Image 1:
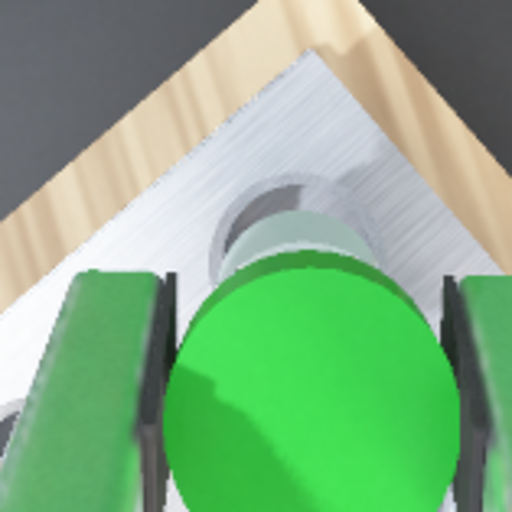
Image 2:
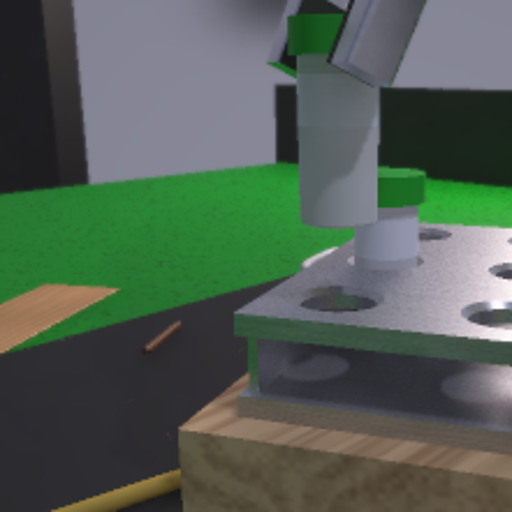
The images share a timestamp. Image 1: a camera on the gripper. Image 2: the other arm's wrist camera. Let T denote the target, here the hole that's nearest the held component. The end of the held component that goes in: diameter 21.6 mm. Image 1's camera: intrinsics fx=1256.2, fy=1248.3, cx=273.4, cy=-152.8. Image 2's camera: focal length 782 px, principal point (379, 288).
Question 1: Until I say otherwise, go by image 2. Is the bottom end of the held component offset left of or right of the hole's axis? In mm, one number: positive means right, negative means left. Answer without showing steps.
0
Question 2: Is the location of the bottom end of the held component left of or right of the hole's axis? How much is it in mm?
0 mm
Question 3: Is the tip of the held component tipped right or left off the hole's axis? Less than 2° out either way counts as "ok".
ok
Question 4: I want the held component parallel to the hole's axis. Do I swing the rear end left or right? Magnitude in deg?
0.2° right
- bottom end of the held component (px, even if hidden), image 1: (299, 294)
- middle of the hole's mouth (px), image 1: (297, 263)
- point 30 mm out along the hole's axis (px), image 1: (300, 306)
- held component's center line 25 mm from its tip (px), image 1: (304, 340)
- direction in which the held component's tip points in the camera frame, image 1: [0.00, 0.15, 0.99]
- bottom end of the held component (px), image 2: (338, 222)
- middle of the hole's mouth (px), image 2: (339, 298)
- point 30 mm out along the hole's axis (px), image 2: (338, 194)
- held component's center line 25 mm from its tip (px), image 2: (338, 131)
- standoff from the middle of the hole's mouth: 22 mm
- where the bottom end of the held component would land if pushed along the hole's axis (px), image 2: (339, 298)
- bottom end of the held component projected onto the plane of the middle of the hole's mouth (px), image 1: (297, 264)
